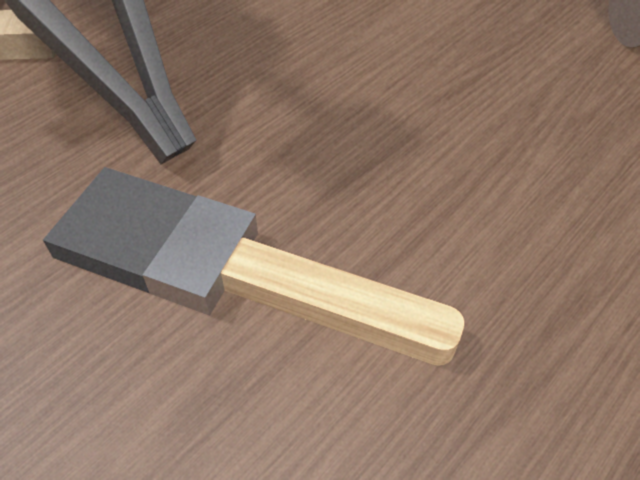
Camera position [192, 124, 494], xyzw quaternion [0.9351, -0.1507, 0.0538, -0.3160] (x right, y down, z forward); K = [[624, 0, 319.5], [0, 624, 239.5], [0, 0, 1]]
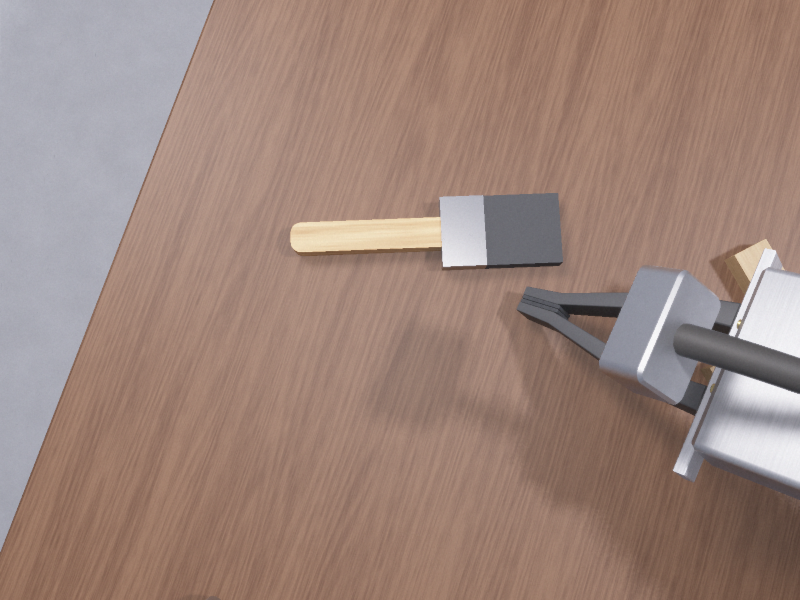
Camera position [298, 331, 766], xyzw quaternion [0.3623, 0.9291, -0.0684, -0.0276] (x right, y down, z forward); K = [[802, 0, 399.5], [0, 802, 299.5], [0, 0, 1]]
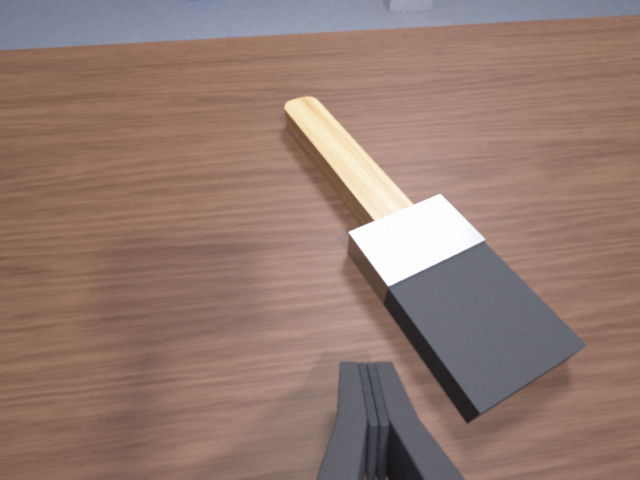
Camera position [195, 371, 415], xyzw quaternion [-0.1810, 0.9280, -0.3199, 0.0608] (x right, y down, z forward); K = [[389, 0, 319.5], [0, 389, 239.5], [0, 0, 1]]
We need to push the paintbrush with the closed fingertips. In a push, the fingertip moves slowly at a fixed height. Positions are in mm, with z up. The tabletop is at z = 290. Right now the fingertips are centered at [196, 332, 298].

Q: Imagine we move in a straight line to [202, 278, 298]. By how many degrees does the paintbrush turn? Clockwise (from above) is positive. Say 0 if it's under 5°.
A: -6
